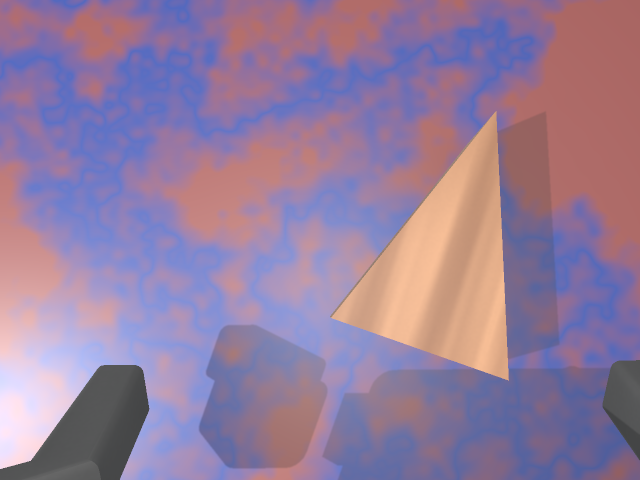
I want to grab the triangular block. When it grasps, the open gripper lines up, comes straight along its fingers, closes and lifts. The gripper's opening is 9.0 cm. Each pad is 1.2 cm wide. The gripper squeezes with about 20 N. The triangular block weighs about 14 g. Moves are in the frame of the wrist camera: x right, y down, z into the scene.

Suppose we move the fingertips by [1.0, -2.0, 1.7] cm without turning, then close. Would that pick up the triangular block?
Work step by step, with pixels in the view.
Open fingertips: [211, 280] and [609, 276]
Their height above the table: 1.0 cm
Way in: clear.
The fingers overlap it by 1.9 cm from their tips.
Width at the pads: 3.4 cm
Once gripped, the pads press on it head-on.
Weight: about 14 g
Center of mass: [434, 270]
The pads can hold that.
Answer: Yes
